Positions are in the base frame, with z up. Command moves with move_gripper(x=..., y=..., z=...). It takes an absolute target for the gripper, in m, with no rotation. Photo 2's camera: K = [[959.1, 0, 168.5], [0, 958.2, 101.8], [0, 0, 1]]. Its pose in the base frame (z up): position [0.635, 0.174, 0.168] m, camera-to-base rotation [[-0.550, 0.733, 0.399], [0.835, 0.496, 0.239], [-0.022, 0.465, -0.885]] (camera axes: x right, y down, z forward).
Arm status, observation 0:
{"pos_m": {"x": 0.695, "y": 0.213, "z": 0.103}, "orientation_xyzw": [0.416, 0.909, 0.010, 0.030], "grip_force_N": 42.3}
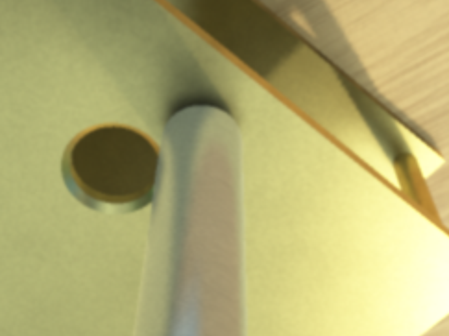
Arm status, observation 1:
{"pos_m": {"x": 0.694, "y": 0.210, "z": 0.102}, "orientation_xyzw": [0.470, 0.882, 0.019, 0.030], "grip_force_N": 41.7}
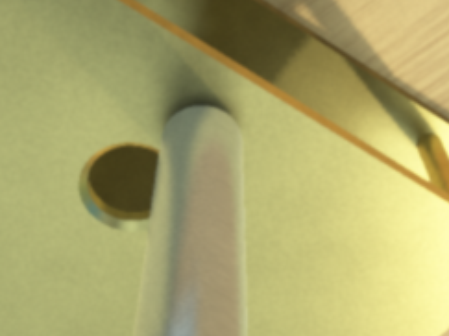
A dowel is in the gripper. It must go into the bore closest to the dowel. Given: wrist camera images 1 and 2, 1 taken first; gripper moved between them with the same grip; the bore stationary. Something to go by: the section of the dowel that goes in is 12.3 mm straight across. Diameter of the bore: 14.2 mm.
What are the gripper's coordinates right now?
{"x": 0.694, "y": 0.210, "z": 0.102}
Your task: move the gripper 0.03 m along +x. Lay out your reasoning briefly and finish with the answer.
Now at {"x": 0.694, "y": 0.210, "z": 0.102}
Move by {"x": 0.030, "y": 0.000, "z": 0.000}
x: 0.694 + 0.030 = 0.724
y: 0.210 + 0.000 = 0.210
z: 0.102 + 0.000 = 0.102
Answer: move_gripper(x=0.724, y=0.210, z=0.102)
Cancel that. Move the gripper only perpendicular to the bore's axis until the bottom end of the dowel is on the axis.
move_gripper(x=0.708, y=0.206, z=0.102)
